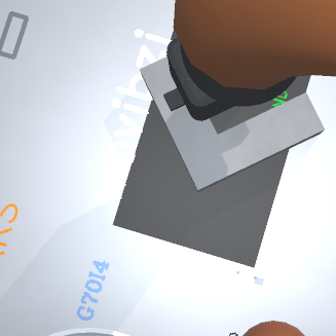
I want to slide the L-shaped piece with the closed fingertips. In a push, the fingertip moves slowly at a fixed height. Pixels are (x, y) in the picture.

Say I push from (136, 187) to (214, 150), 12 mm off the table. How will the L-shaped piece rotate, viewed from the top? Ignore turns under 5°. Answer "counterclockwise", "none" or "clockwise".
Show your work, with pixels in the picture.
In the picture, it goes mostly right.
The center of mass is at (222, 127).
The push's line passes below the center of mass.
Pushing right, below the center of mass, turns it counterclockwise.
Answer: counterclockwise
